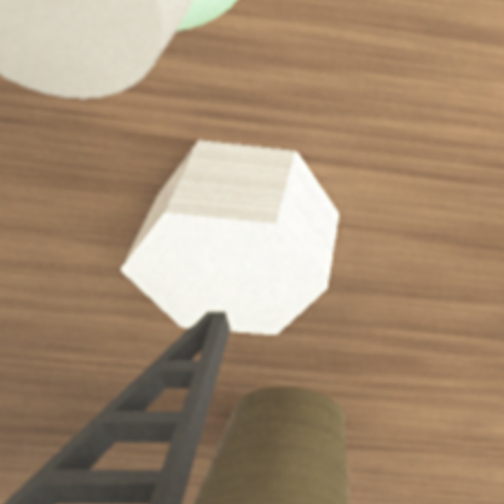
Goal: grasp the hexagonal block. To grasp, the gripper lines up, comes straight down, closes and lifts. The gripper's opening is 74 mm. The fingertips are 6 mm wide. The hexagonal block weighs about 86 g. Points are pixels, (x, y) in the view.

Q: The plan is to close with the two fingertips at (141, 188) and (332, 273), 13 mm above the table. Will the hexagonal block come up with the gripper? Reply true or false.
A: true
